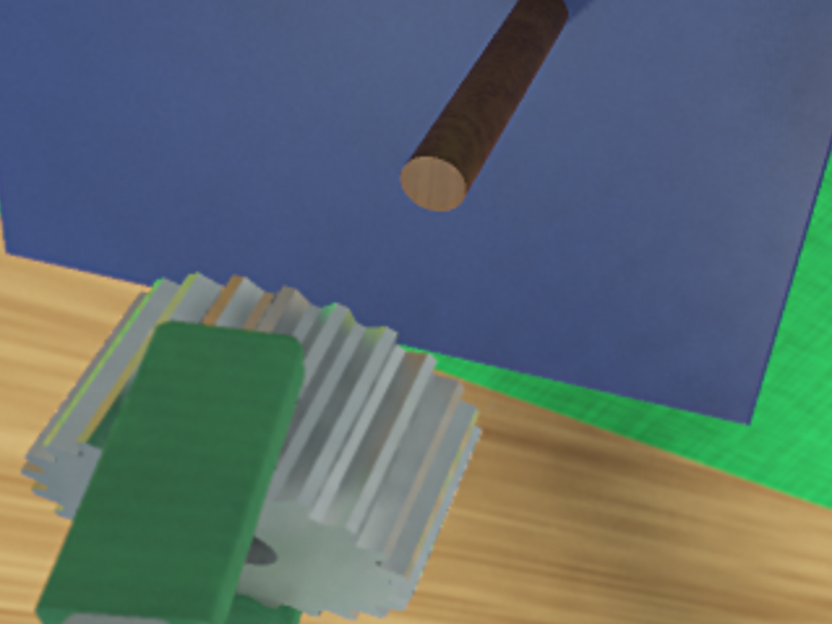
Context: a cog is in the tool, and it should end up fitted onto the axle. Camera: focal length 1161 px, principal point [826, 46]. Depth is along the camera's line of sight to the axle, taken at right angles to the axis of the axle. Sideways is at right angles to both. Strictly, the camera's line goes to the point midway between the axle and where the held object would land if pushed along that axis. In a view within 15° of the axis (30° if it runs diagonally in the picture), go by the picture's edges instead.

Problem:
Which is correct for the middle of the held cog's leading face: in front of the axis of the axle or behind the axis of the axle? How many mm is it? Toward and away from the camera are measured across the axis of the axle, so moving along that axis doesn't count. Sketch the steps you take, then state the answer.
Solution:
Leading end at [310, 377], axle at [433, 184]
Gap along the axis ≈ 26.6 mm
Pushed straight on, it lands at [438, 175]
Its miss has a component of 10.1 px toward the viewer
Scale that way ≈ 8.06 px/mm
Offset = 10.1 / 8.06 = 1.3 mm
Final answer: in front, 1.3 mm
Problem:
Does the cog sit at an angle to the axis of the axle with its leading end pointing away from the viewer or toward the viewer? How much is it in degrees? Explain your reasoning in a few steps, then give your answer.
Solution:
If it were straight, the cog would be seen about 51° from end-on
It's seen about 69° from end-on
Its tail end leans 69 - 51 = 18° away from the viewer, so its leading end points toward the viewer
Final answer: toward, 18 degrees
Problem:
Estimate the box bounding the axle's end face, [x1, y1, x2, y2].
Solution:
[400, 156, 466, 211]
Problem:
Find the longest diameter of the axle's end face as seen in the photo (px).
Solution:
68 px
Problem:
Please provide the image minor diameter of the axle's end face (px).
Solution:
51 px
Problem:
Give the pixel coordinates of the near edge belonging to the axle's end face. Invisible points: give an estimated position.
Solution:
[447, 162]
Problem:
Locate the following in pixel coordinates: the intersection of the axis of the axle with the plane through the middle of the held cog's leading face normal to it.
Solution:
[304, 387]
